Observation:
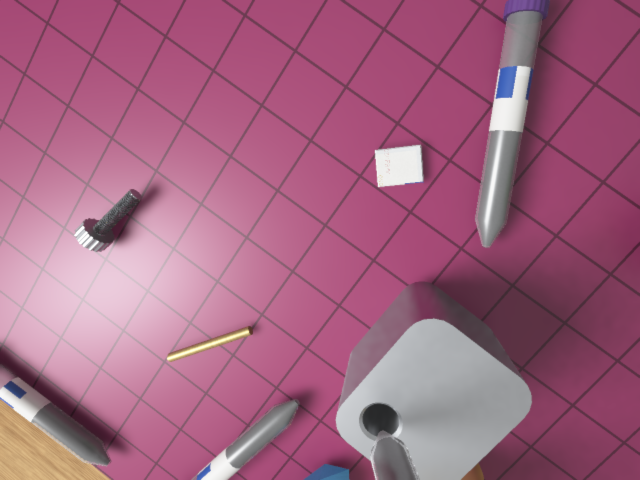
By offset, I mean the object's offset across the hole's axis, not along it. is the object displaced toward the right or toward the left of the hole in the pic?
toward the right
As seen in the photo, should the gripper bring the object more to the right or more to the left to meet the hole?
It should bring it more to the left.
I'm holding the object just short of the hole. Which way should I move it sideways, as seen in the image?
Left.
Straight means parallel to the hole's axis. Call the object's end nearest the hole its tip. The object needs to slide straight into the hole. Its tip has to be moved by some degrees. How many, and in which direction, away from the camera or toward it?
4 degrees, toward the camera.
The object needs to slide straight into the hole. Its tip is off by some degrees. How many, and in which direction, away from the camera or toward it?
4 degrees, away from the camera.
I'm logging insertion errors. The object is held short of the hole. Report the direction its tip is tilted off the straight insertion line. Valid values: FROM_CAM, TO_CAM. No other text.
FROM_CAM
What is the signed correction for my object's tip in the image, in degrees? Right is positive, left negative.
12°
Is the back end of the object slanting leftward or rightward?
It slants rightward.
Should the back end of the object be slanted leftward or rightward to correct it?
It should be slanted leftward.
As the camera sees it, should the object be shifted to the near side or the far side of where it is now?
the near side
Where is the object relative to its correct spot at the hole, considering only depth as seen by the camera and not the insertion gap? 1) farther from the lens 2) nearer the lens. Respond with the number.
1
